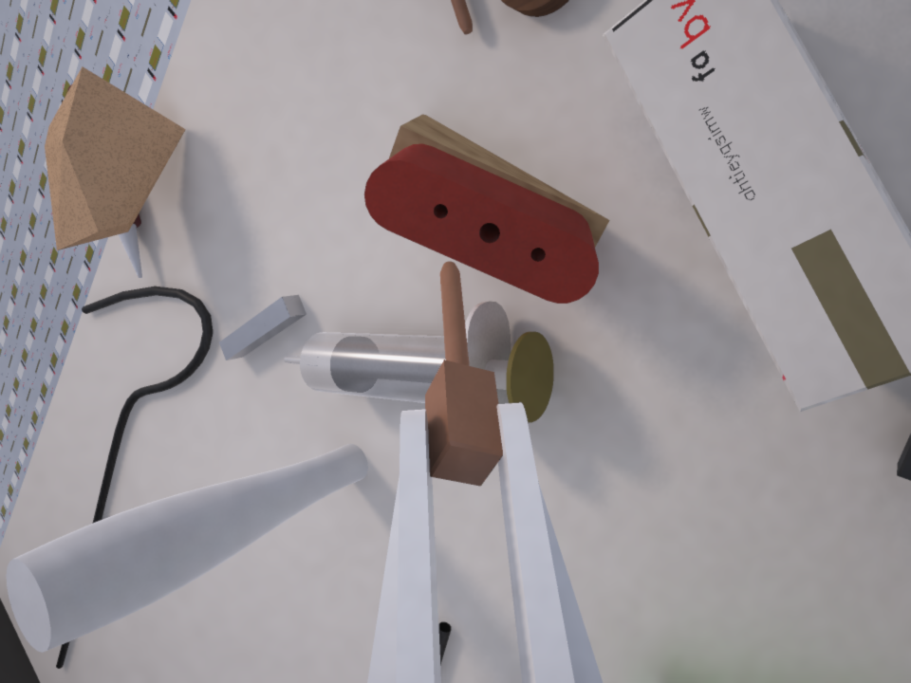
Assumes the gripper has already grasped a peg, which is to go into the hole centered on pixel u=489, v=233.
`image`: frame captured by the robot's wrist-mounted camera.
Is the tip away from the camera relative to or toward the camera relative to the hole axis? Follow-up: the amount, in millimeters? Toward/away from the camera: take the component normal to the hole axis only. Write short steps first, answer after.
Tip at (449, 266), hole at (489, 233)
Gap along the axis ≈ 28.1 mm
Pushed straight in, it lands at (464, 233)
Its miss has a component of 9.2 px away from the camera
Scale that way ≈ 3.81 px/mm
Offset = 9.2 / 3.81 = 2.4 mm
=> 2.4 mm away
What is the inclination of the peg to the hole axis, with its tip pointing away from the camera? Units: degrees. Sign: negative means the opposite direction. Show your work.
Tip at (449, 266)
50 mm back along its center line: (464, 451)
If it were straight, that would be at (402, 371)
The difference has a component of 65.1 px away from the camera
At about 5.54 px/mm, that's 65.1 / 5.54 = 11.8 mm
Its tail end leans asin(11.8 / 50) = 14° that way, so its tip points toward the camera
=> -14
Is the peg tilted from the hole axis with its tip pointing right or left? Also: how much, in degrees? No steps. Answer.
16° left
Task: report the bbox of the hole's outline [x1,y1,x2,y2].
[479, 222, 499, 243]
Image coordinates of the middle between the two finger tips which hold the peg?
(461, 417)
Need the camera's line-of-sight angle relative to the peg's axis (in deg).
36
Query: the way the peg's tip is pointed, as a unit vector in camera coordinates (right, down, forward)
[-0.05, -0.68, 0.73]
